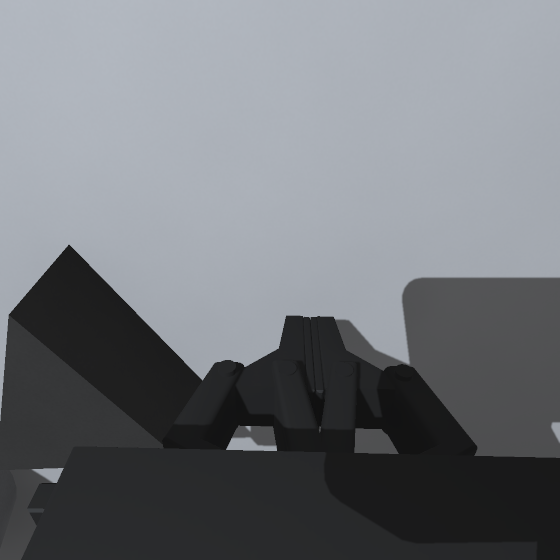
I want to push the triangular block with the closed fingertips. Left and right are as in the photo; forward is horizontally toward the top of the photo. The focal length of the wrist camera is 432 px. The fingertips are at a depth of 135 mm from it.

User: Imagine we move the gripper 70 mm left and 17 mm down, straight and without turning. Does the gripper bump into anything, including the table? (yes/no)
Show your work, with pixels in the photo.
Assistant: Path of the gripper's tip: (308, 335) to (104, 302)
Height above the table: 12 mm to -4 mm
After 27 mm, a finger hits the triangular block at (118, 408).
Answer: yes

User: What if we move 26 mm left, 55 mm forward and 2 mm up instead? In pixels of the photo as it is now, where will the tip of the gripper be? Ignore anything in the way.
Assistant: (208, 162)

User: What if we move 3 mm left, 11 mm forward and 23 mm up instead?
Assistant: (300, 362)

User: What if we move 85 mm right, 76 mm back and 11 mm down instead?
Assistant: (499, 455)

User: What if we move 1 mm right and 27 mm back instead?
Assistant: (309, 395)

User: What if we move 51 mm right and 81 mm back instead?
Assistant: (424, 484)

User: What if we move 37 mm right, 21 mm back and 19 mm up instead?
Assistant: (431, 429)
